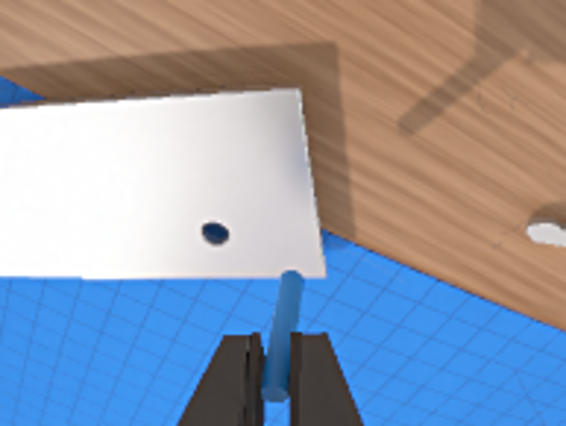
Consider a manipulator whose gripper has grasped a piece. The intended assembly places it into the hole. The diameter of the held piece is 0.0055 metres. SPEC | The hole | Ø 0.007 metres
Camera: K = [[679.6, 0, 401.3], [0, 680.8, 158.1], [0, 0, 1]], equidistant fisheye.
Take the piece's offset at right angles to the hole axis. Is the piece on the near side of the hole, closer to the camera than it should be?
Yes
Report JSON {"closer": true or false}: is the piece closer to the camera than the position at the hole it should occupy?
{"closer": true}
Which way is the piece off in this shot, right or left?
It's off to the right.
